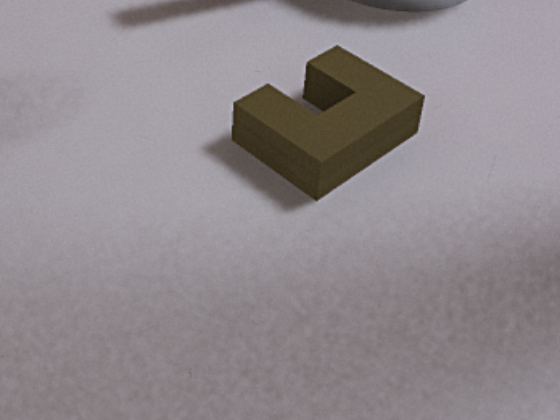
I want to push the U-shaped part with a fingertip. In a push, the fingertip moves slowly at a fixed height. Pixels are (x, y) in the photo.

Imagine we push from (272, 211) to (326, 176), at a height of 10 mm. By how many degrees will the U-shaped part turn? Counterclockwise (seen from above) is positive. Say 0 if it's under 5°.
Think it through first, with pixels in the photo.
In the photo, it goes mostly right.
The center of mass is at (332, 121).
The push's line passes below the center of mass.
Pushing right, below the center of mass, turns it counterclockwise.
Answer: 9
